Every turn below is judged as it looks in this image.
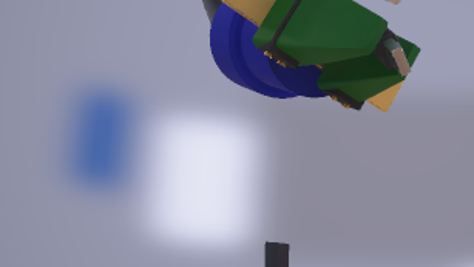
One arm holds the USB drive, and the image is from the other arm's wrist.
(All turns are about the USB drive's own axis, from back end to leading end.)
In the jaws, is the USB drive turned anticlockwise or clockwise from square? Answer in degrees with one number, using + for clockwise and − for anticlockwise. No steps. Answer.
26
